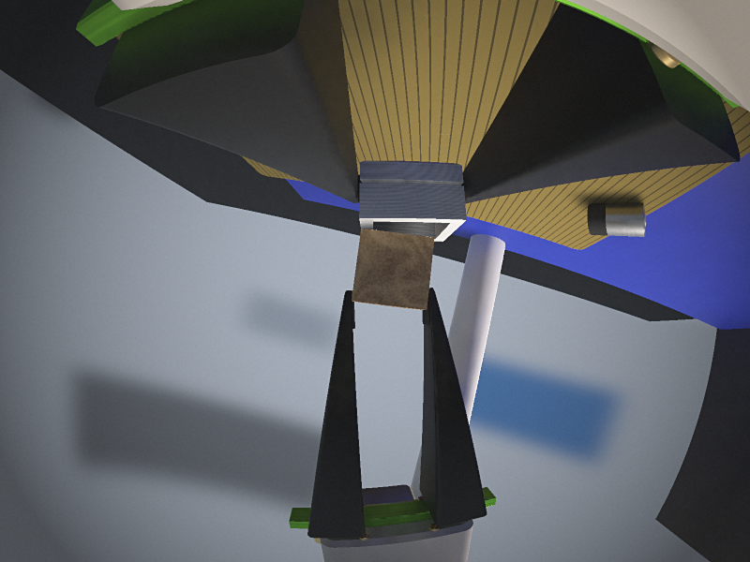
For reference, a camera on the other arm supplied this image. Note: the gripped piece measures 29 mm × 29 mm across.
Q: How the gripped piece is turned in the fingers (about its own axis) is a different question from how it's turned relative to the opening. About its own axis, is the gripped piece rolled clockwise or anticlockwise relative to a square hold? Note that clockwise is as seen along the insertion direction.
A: anticlockwise
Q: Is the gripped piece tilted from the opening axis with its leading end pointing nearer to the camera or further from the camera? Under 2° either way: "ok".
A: ok
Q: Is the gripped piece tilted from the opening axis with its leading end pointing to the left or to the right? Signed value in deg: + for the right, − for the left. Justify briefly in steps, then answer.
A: Leading end at (395, 240)
20 mm back along its center line: (390, 285)
If it were straight, that would be at (396, 286)
The difference has a component of 5.7 px to the left
At about 2.32 px/mm, that's 5.7 / 2.32 = 2.5 mm
Its back end leans asin(2.5 / 20) = 7° that way, so its leading end points to the right
So: +7
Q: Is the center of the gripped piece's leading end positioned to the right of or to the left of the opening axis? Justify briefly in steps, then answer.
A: Leading end at (395, 240), opening at (408, 231)
Gap along the axis ≈ 3.9 mm
Pushed straight in, it lands at (395, 232)
Its miss has a component of 12.3 px to the left
Scale that way ≈ 2.28 px/mm
Offset = 12.3 / 2.28 = 5.4 mm
So: left
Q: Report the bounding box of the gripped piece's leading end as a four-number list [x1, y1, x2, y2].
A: [361, 228, 434, 250]
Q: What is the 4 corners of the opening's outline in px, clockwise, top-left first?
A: (372, 221), (450, 222), (435, 239), (373, 238)
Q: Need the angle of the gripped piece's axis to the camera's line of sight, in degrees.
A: 77
